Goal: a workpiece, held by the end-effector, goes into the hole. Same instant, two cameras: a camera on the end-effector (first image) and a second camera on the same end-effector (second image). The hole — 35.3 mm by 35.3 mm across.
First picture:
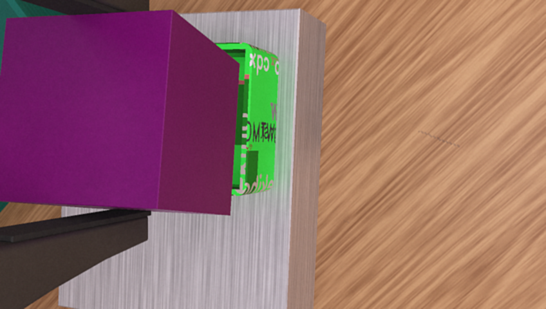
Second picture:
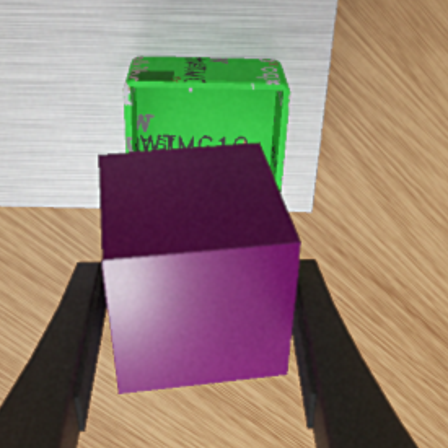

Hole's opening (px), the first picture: (181,117)
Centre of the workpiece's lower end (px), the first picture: (165,137)
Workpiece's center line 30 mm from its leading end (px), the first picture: (94,113)
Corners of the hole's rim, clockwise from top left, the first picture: (127,50), (245,48), (239,189), (123,180)
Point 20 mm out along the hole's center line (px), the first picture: (136,113)
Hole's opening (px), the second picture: (205,158)
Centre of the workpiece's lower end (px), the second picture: (181,214)
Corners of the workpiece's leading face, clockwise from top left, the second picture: (97,153), (259,141), (253,265), (111,279)
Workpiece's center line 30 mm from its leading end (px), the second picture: (199,303)
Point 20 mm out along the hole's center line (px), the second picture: (205,197)
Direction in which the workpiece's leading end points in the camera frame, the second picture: [-0.15, -0.61, 0.78]
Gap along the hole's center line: 16.9 mm
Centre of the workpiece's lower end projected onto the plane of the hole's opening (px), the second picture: (183,180)
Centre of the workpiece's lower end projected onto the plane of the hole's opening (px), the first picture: (201,138)

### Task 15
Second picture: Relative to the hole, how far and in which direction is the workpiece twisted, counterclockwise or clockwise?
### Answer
It's twisted 2° counterclockwise.

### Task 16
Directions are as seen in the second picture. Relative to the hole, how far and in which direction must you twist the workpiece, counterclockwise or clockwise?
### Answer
Twist it 2° clockwise.

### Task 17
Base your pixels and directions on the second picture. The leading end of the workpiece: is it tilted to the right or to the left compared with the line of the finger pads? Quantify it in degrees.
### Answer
Left, 8°

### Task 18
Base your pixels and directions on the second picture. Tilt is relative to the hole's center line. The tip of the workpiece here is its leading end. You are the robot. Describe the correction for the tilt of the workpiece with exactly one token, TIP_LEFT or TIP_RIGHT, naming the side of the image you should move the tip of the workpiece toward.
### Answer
TIP_RIGHT

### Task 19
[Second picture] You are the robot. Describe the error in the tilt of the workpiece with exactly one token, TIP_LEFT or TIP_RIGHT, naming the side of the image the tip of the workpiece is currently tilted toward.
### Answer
TIP_LEFT

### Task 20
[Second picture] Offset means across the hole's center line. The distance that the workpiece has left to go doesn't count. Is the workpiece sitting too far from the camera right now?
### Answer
Yes

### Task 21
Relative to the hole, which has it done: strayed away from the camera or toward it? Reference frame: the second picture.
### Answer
away

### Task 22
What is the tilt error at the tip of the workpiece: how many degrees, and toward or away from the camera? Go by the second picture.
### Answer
6° toward the camera

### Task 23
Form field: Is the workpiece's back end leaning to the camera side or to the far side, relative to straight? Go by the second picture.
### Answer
The back end leans 6° to the far side.
